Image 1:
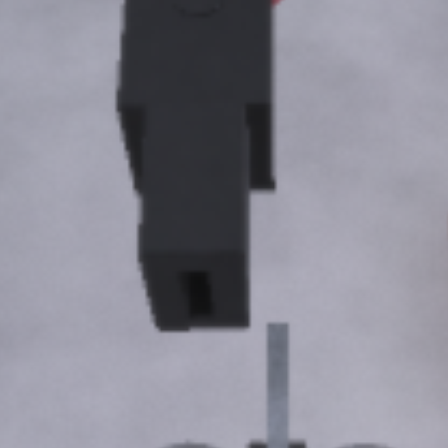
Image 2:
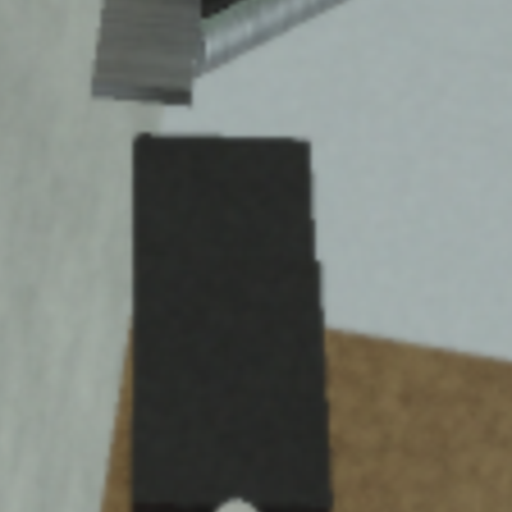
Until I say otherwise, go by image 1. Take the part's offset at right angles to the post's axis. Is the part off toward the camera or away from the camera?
toward the camera
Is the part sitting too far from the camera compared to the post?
No
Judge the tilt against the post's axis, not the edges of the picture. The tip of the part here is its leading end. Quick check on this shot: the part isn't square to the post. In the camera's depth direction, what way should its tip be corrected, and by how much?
Toward the camera, 5°
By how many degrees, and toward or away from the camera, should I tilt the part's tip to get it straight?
5 degrees, toward the camera.
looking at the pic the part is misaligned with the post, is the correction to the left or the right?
to the right
